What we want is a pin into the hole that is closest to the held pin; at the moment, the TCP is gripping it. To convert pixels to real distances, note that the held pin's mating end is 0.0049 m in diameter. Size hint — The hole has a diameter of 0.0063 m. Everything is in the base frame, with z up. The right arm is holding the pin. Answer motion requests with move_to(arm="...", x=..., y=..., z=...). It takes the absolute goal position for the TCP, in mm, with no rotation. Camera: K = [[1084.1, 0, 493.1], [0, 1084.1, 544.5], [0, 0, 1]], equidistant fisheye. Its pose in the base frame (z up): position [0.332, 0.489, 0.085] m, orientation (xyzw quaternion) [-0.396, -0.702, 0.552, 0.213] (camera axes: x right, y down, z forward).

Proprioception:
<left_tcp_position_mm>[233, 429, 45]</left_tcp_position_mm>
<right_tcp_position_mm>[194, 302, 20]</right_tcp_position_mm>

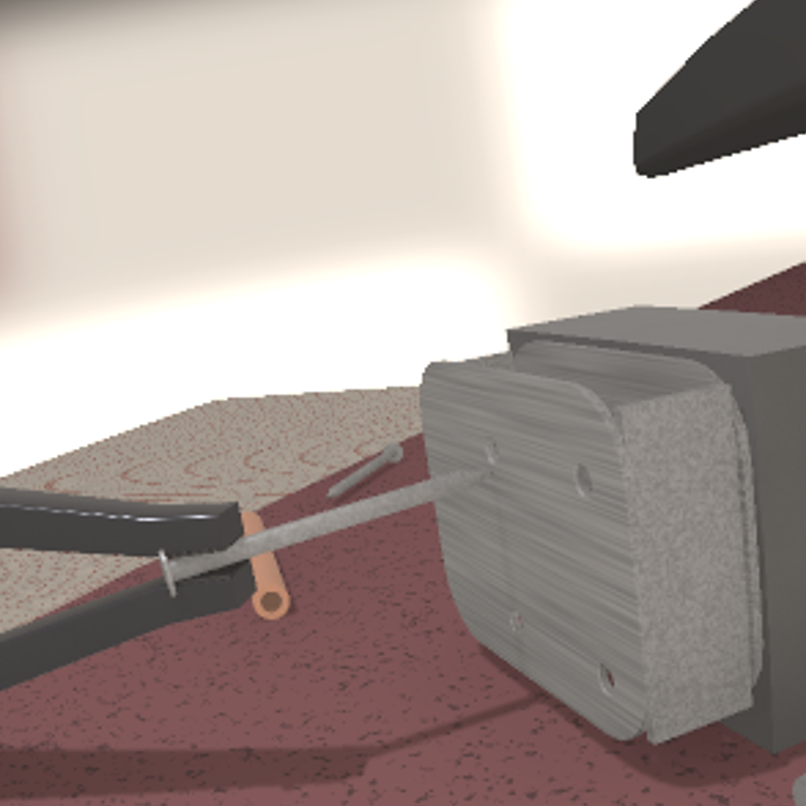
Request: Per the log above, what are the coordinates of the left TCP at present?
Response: [233, 429, 45]
